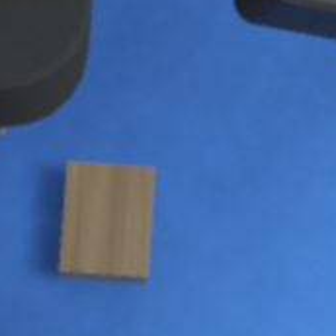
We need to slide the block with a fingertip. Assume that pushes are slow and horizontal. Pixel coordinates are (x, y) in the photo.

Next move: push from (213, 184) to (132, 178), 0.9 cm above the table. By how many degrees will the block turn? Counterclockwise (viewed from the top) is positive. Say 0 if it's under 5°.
18
